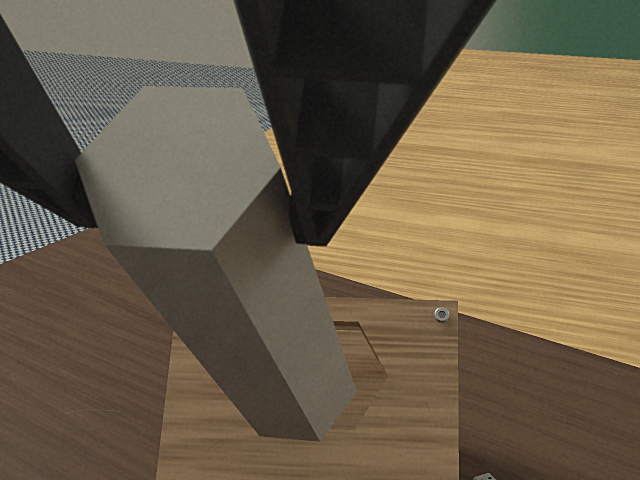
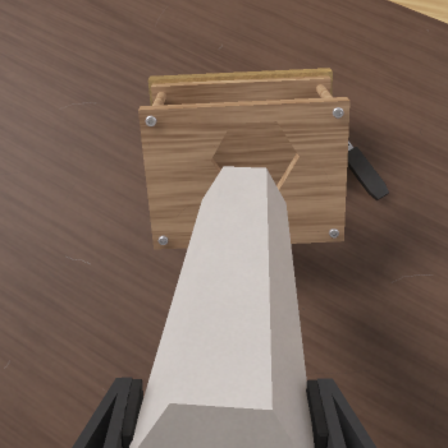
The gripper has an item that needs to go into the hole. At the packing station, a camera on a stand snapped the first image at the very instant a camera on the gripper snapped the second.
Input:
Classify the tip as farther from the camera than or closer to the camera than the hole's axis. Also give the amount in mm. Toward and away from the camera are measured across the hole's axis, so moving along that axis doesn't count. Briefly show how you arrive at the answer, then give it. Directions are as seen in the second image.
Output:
The second image: tip at (243, 201), hole at (255, 158)
The first image: tip at (296, 386), hole at (324, 373)
Let g be the gap along the axis, d the offset away from the second image's camera, and s the offset to the right in the second image
s ≈ -7.4 mm
In the second image it looks 18.0 mm out along the axis: 0.39 g + 0.92 d + 0.04 s = 18.0
In the first image it looks -1.6 mm out along the axis: 0.23 g - 0.95 d - 0.23 s = -1.6
Solving: g = 24.6 mm, d = 9.4 mm
Answer: farther, 9.4 mm
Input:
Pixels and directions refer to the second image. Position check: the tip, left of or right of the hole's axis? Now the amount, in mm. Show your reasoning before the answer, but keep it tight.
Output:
Tip at (243, 201), hole at (255, 158)
Gap along the axis ≈ 24.5 mm
Pushed straight in, it lands at (242, 178)
Its miss has a component of 15.2 px left
Scale that way ≈ 2.07 px/mm
Offset = 15.2 / 2.07 = 7.3 mm
Answer: left, 7.3 mm
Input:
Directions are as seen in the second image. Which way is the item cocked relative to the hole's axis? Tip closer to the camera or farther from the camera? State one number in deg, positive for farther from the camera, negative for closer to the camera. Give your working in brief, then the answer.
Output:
Tip at (243, 201)
50 mm back along its center line: (238, 258)
If it were straight, that would be at (249, 267)
The difference has a component of 10.4 px closer to the camera
At about 2.44 px/mm, that's 10.4 / 2.44 = 4.3 mm
Its back end leans asin(4.3 / 50) = 5° that way, so its tip points farther from the camera
Answer: 5
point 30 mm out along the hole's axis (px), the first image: (318, 351)
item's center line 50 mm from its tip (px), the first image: (265, 330)
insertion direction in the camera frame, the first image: [0.07, 0.37, 0.93]
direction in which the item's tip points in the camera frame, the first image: [0.13, 0.44, 0.89]
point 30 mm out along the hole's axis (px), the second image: (259, 185)
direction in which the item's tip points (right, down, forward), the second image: [0.07, -0.28, 0.96]
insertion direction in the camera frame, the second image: [-0.01, -0.35, 0.94]
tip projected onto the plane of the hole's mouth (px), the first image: (303, 402)
